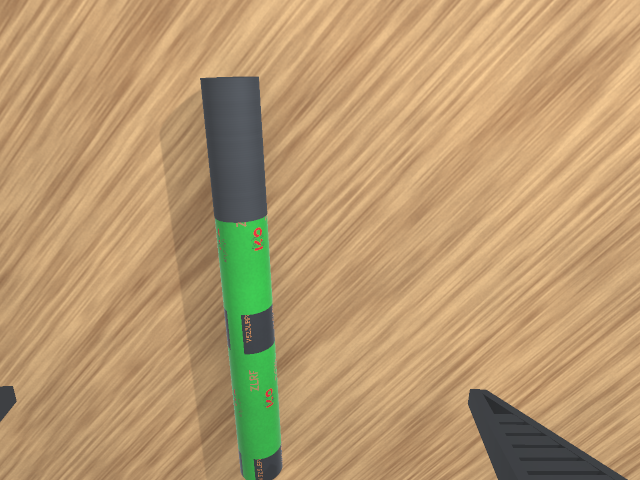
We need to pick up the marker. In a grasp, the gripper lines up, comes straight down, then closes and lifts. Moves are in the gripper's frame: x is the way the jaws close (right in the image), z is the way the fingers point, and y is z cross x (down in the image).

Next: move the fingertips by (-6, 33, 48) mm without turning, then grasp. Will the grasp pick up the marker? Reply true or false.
true

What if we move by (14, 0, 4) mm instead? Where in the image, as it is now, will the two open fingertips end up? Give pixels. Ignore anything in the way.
(83, 383) and (521, 385)

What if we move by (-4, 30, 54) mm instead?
(109, 366) and (404, 368)
